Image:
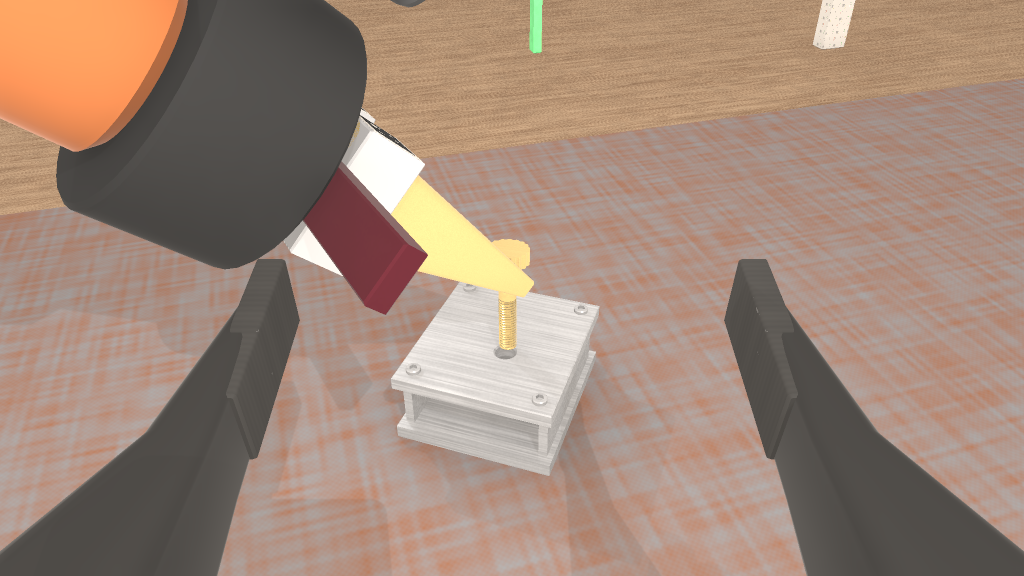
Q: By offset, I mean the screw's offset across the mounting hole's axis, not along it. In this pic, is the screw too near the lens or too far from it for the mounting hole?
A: Too far

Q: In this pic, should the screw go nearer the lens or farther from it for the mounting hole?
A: Nearer

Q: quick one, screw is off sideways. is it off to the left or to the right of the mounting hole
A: to the right

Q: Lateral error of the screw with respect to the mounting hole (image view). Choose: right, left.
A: Right

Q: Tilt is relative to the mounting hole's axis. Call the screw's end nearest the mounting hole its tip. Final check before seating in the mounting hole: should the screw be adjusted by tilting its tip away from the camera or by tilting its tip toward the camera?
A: It should be adjusted by tilting its tip 7° away from the camera.

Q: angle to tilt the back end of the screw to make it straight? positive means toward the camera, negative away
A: +7°

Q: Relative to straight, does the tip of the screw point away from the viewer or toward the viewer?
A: toward
